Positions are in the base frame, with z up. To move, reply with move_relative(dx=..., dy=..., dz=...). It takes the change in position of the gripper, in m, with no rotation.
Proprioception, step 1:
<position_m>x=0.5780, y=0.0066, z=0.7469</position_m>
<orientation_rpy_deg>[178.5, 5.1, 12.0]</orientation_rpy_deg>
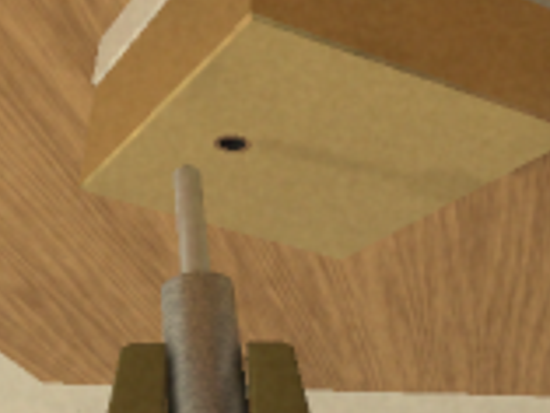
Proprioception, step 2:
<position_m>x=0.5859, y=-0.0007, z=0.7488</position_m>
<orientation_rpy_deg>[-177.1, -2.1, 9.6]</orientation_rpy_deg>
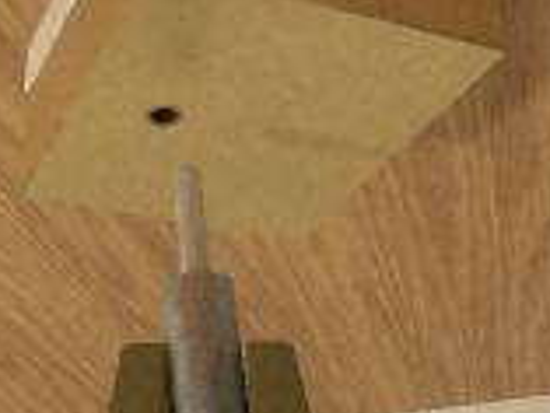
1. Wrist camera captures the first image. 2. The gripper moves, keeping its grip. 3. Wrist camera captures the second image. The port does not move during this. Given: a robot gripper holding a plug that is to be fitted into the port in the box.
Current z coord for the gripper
0.7488 m
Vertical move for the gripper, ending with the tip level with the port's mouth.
move_relative(dx=0.0000, dy=0.0000, dz=-0.0093)
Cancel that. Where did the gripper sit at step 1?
x=0.5780, y=0.0066, z=0.7469
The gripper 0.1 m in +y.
move_relative(dx=0.0000, dy=0.1000, dz=0.0000)
